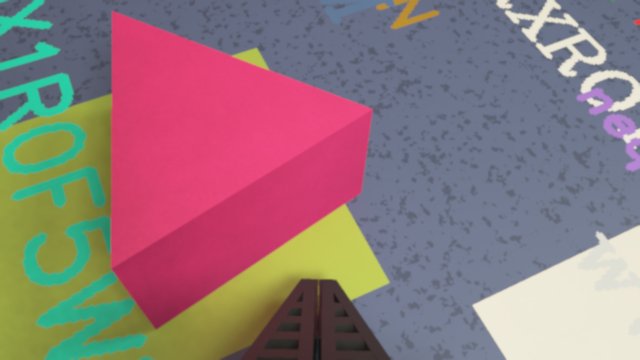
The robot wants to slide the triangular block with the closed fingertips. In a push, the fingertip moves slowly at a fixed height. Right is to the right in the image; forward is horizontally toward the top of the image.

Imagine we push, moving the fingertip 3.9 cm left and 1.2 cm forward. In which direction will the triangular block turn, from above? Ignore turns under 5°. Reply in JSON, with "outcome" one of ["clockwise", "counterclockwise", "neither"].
{"outcome": "clockwise"}

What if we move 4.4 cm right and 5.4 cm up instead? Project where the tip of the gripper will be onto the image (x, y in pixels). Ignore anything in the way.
[533, 200]

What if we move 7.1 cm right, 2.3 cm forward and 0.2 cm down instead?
[547, 229]

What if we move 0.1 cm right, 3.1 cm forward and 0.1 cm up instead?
[321, 200]
